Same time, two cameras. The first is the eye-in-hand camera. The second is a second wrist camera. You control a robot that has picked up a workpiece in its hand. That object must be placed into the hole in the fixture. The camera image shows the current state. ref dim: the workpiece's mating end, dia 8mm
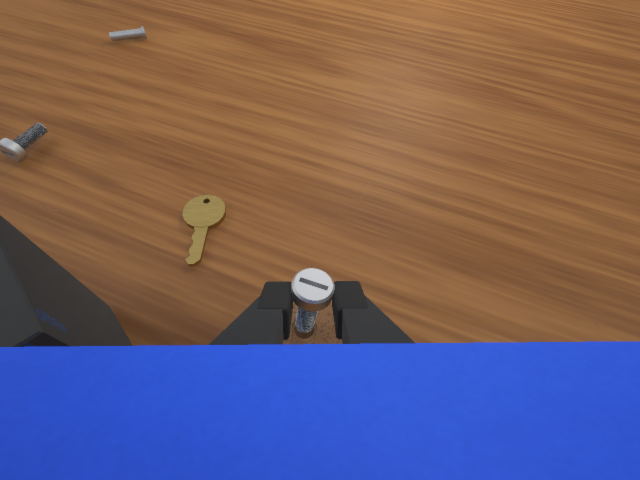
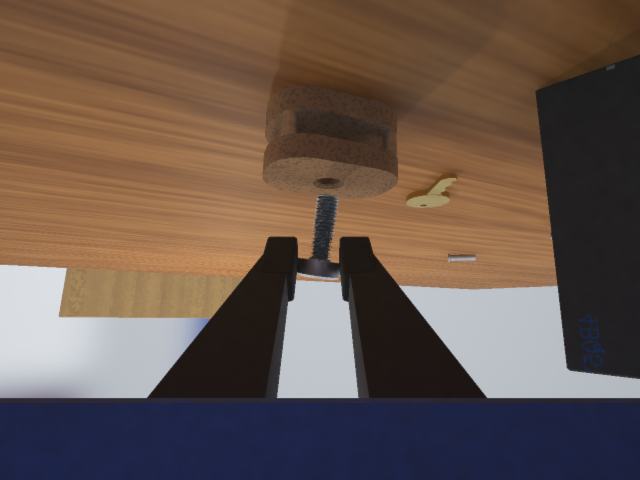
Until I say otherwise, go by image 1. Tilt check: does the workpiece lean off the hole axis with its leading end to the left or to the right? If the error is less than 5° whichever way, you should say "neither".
Left
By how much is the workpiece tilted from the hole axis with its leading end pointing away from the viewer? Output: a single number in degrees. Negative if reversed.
-9
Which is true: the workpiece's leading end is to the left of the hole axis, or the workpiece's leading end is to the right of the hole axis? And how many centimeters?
0.01 cm left
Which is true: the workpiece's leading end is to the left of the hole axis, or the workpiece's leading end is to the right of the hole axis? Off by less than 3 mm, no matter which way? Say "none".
none
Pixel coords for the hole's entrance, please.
(304, 328)
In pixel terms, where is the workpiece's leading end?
(304, 324)
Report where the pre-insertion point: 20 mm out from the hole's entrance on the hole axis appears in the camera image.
(304, 309)
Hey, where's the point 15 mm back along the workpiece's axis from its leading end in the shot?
(308, 304)
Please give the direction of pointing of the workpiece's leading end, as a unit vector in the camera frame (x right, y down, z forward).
[-0.15, 0.68, 0.72]
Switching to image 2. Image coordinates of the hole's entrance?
(328, 183)
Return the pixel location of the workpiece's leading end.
(328, 196)
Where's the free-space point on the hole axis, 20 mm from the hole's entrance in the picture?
(327, 239)
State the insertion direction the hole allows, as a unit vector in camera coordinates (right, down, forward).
[0.02, -0.98, 0.19]
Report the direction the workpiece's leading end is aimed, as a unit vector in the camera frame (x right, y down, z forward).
[0.13, -0.99, 0.04]
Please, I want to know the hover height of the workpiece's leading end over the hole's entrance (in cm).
0.47
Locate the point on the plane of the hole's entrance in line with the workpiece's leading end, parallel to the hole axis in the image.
(328, 183)
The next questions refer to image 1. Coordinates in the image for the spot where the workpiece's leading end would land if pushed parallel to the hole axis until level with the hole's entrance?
(304, 328)
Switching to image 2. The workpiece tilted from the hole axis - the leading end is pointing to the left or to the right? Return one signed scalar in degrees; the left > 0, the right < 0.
-7
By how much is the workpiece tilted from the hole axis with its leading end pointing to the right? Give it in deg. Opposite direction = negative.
7
